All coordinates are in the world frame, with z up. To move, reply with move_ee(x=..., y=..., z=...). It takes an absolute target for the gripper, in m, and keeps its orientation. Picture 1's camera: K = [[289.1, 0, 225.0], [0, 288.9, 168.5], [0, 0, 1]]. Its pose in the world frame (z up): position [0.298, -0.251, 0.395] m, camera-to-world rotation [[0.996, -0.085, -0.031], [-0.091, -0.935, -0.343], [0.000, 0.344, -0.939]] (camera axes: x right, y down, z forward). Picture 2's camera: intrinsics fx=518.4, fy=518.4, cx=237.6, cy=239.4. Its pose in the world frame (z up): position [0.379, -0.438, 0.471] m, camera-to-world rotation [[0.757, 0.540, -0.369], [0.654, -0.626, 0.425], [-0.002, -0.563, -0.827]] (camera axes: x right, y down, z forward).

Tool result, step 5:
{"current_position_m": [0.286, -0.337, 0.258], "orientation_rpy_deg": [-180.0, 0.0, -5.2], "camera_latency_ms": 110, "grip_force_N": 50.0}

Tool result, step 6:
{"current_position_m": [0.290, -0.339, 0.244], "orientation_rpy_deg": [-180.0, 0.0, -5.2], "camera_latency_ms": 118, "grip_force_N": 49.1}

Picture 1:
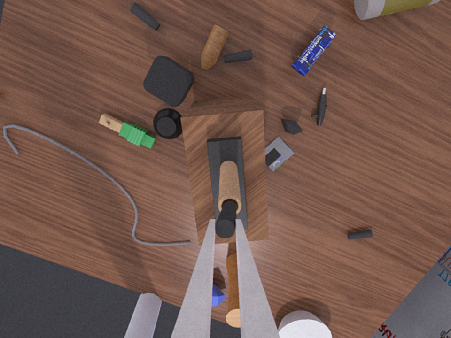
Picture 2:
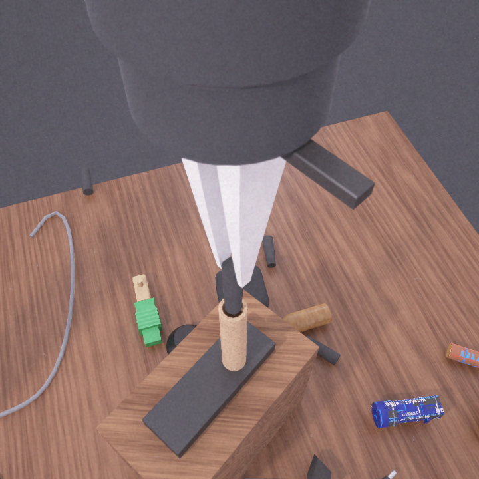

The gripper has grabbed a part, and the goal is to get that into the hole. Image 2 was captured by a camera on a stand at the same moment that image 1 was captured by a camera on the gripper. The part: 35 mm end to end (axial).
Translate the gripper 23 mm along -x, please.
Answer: move_ee(x=0.267, y=-0.339, z=0.244)
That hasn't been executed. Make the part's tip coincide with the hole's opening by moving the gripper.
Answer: move_ee(x=0.290, y=-0.339, z=0.243)
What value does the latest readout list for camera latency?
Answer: 118 ms
